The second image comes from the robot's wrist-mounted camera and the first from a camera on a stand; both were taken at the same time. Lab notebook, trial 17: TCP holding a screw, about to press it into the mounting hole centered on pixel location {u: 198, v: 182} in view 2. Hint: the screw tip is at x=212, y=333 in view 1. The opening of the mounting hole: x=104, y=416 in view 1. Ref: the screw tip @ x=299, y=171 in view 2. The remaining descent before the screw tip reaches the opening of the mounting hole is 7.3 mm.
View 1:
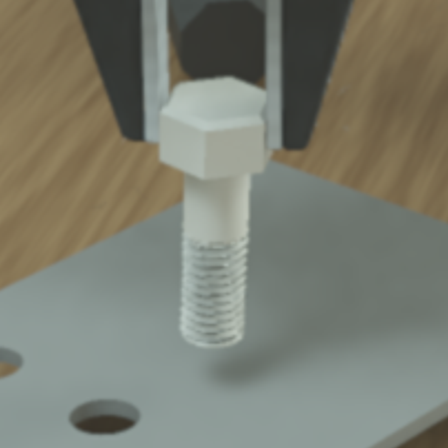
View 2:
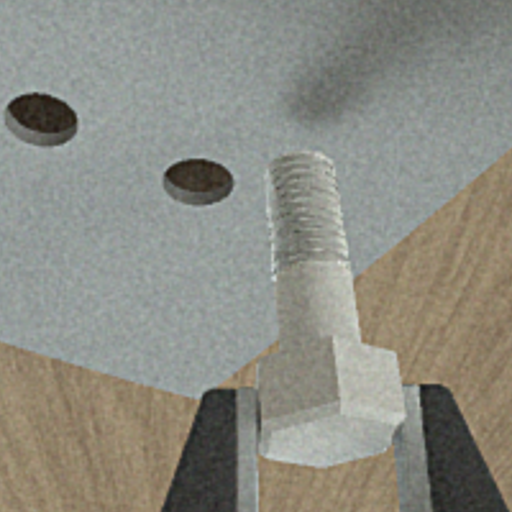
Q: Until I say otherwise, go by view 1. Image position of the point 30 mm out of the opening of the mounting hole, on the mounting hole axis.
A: x=94, y=195
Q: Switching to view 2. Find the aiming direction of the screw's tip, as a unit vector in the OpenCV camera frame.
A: [-0.05, -0.76, 0.65]
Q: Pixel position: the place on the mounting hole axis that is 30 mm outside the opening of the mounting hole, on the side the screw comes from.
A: x=189, y=402
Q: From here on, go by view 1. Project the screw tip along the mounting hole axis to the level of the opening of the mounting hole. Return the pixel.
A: x=213, y=384
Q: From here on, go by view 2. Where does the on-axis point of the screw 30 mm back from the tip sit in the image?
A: x=329, y=427
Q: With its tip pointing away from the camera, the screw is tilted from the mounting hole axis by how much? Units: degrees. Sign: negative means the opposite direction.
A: -1
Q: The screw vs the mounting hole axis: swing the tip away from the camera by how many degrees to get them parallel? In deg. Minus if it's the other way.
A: 1
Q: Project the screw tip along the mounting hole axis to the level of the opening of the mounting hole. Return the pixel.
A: x=296, y=124
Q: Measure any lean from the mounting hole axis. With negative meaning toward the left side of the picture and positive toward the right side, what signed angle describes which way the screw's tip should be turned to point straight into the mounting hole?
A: +3°
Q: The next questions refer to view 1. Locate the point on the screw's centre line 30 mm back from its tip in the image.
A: x=218, y=111
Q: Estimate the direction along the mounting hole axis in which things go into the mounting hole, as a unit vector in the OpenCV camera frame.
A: [0.05, 0.83, 0.56]
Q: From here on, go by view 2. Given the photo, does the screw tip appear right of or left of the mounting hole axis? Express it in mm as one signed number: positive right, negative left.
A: 12
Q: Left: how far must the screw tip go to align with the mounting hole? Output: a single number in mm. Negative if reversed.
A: 12
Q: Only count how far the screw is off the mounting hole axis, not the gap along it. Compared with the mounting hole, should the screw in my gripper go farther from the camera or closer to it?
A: It should go farther from the camera.
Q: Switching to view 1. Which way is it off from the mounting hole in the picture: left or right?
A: Right
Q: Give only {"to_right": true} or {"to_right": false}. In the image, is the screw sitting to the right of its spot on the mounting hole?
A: {"to_right": true}
